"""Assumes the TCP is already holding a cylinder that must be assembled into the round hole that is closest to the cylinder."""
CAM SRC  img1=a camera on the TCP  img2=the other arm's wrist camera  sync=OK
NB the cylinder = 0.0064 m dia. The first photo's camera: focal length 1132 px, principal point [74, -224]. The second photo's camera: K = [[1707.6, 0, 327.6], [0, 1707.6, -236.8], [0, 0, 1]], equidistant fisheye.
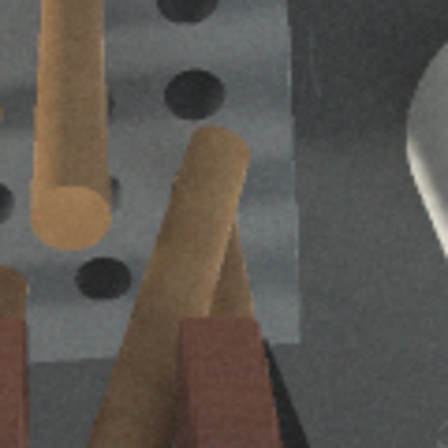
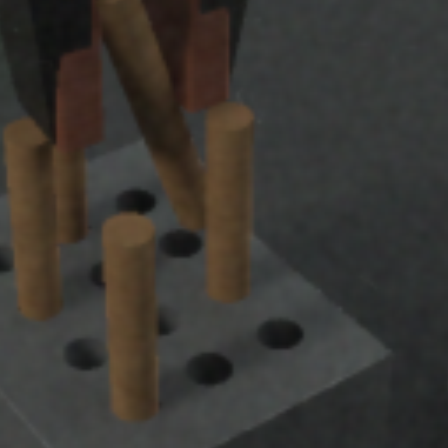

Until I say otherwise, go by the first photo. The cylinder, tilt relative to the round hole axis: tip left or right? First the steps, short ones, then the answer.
Tip at [219, 149]
30 mm back along its center line: [138, 418]
If it were straight, that would be at [265, 397]
The difference has a component of 130.4 px left
At about 12.42 px/mm, that's 130.4 / 12.42 = 10.5 mm
Its back end leans asin(10.5 / 30) = 20° that way, so its tip points right
Final answer: right
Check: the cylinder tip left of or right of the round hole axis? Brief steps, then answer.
Tip at [219, 149], round hole at [194, 95]
Gap along the axis ≈ 6.7 mm
Pushed straight in, it lands at [212, 109]
Its miss has a component of 15.0 px right
Scale that way ≈ 9.18 px/mm
Offset = 15.0 / 9.18 = 1.6 mm
Final answer: right
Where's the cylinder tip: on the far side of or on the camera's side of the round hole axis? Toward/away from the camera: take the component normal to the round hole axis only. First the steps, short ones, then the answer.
The first photo: tip at [219, 149], round hole at [194, 95]
The second photo: tip at [197, 212], round hole at [180, 243]
Let g be the gap along the axis, d the offset away from the first photo's camera, and s the offset to the right in the first photo
s ≈ 1.6 mm
In the first photo it looks 5.7 mm out along the axis: 0.59 g + 0.81 d - 0.01 s = 5.7
In the second photo it looks 4.7 mm out along the axis: 0.76 g - 0.5 d + 0.41 s = 4.7
Solving: g = 6.7 mm, d = 2.2 mm
Final answer: far side
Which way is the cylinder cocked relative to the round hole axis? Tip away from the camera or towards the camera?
towards
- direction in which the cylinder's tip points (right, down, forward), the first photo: [0.33, -0.46, 0.82]
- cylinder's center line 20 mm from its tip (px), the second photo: [166, 135]
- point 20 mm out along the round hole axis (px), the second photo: [178, 138]
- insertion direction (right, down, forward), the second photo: [-0.04, 0.91, 0.41]
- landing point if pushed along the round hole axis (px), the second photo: [197, 246]
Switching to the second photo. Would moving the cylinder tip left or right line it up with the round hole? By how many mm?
2.6 mm left
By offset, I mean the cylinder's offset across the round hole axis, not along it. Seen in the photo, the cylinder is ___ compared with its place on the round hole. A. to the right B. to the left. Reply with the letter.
A
